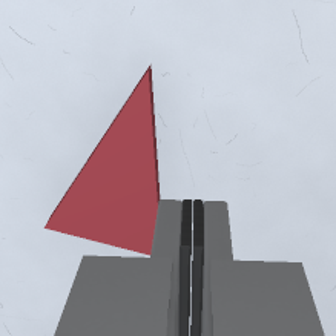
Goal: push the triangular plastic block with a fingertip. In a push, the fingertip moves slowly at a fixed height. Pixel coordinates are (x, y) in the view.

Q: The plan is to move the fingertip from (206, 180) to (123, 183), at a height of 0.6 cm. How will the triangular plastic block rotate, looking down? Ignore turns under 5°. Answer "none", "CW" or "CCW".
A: none
